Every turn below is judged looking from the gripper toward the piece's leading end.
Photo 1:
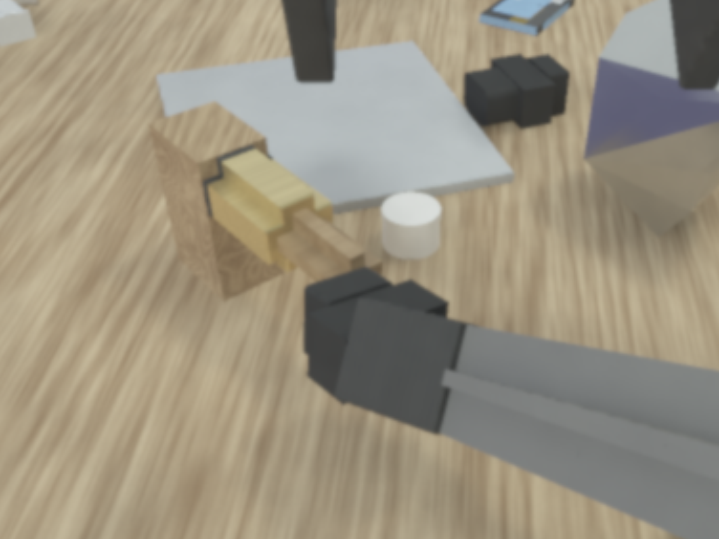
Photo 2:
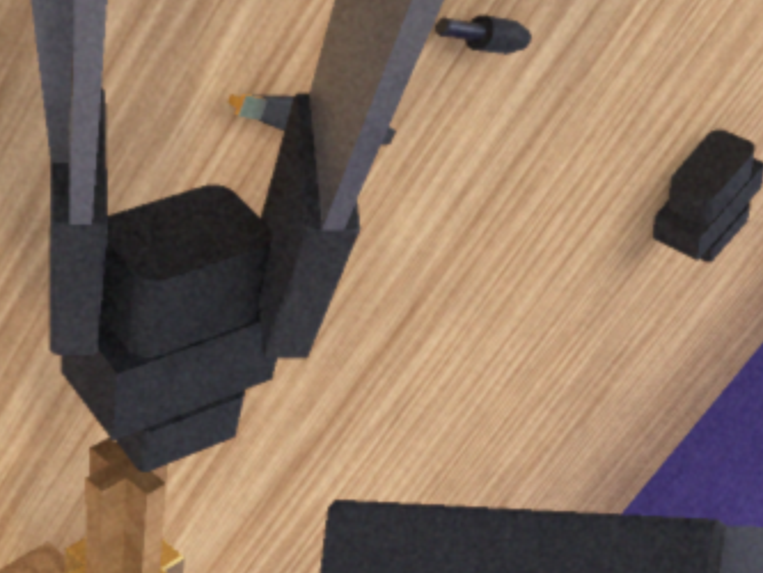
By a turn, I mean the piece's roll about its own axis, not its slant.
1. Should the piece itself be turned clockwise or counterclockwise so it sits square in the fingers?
clockwise
